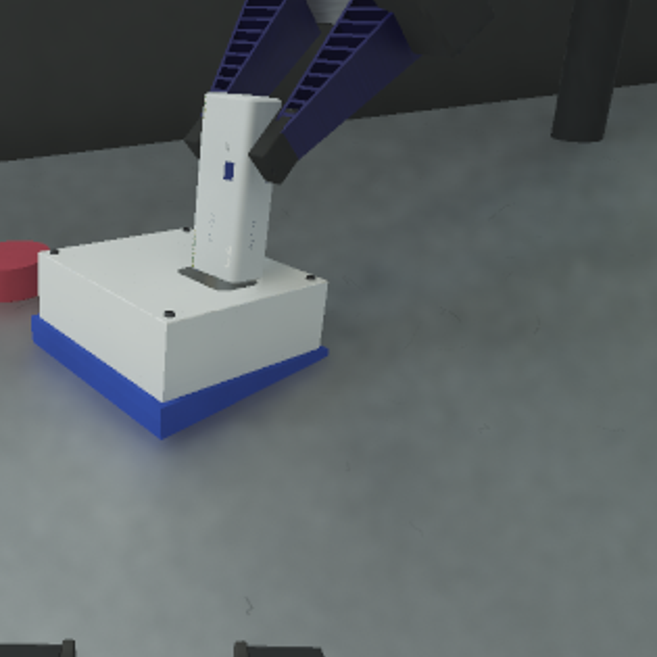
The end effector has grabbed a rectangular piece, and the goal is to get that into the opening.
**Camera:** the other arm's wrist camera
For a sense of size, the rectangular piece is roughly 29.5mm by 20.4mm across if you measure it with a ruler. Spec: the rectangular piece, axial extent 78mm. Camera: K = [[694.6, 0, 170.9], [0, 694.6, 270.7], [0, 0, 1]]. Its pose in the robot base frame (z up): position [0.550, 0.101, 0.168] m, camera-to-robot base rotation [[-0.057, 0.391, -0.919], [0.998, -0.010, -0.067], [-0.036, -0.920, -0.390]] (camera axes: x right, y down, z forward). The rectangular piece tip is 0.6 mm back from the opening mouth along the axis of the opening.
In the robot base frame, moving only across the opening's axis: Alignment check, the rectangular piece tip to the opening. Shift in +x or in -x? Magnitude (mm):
Can't tell exactly from this view: somewhere between 3.0 mm -x and 9.0 mm +x. I'd look again from closer, or from another side.

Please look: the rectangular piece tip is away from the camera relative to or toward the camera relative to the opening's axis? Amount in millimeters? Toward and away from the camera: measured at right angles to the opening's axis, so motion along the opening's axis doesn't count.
Hard to tell from this view: probably between 1.0 mm toward and 11.0 mm away. I'd look again from closer, or from another side.

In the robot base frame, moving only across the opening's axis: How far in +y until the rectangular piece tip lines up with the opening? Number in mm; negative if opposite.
-4.1

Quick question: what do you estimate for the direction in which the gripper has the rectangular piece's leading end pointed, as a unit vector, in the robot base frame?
[0.10, -0.10, -0.99]

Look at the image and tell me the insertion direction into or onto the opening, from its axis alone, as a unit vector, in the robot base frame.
[0.07, -0.08, -0.99]

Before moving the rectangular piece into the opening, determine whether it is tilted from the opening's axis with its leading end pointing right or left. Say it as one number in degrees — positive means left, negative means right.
0.7
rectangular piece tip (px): (226, 273)
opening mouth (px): (216, 276)
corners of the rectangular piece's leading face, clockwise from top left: (191, 268), (219, 262), (262, 278), (233, 285)
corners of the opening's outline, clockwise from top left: (172, 270), (212, 261), (263, 282), (221, 293)
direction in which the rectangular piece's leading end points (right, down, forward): [-0.07, 0.95, 0.30]
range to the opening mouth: 31.2 cm
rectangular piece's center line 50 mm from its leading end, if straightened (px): (235, 163)
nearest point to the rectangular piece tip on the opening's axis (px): (217, 275)
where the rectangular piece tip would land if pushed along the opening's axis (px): (226, 274)
